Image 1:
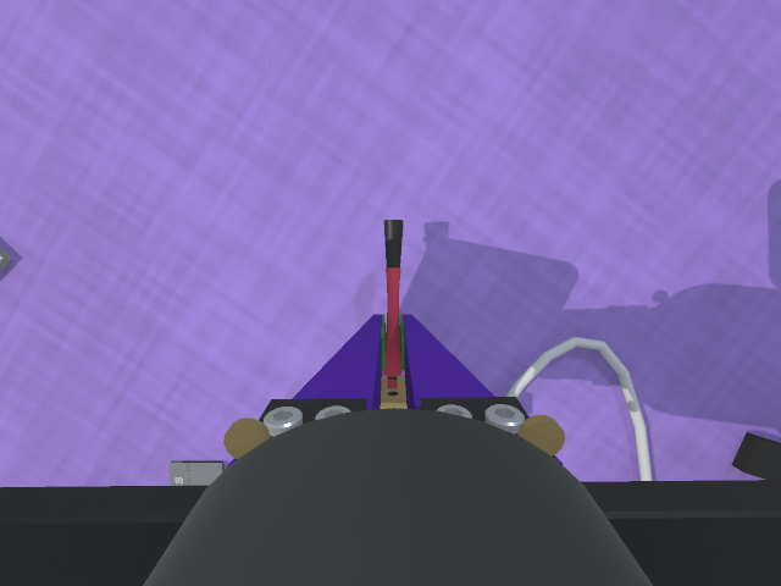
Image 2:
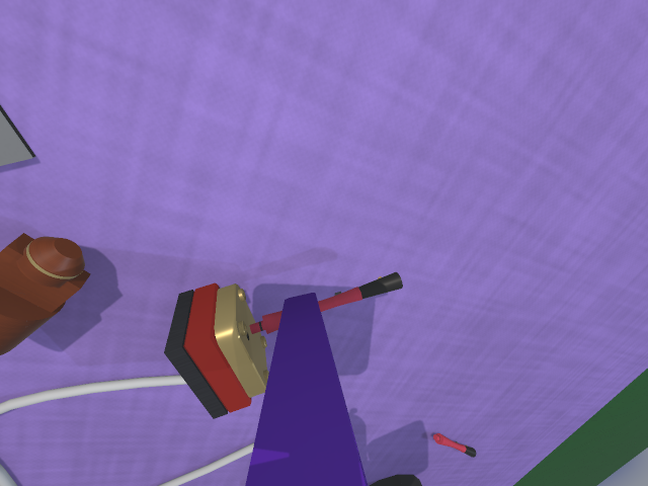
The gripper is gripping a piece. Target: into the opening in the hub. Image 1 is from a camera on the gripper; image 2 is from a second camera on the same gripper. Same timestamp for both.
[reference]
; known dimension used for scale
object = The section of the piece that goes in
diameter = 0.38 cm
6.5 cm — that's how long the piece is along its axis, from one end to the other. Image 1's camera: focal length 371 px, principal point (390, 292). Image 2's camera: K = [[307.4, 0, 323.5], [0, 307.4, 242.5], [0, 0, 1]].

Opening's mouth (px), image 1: (392, 393)
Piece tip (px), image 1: (392, 387)
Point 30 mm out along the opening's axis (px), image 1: (392, 316)
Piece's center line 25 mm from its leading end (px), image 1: (392, 324)
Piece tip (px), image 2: (251, 329)
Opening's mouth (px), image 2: (247, 335)
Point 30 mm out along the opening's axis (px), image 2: (320, 311)
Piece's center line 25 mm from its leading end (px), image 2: (310, 309)
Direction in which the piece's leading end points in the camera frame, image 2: [-0.95, 0.29, -0.13]
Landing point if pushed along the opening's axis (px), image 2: (247, 330)
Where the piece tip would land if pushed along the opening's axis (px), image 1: (392, 391)
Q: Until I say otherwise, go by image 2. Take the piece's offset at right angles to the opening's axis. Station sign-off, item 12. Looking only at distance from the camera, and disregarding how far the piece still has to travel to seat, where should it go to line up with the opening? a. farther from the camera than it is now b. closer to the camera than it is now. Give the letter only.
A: b
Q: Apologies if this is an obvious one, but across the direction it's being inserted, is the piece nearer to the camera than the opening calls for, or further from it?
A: further
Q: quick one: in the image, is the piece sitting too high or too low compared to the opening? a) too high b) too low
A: a
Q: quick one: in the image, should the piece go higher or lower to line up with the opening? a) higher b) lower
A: b
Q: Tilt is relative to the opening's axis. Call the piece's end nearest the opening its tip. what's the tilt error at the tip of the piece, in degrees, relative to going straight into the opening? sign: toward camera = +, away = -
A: +2°
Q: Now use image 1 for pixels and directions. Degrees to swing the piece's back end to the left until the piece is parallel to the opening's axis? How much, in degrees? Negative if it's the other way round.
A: 1
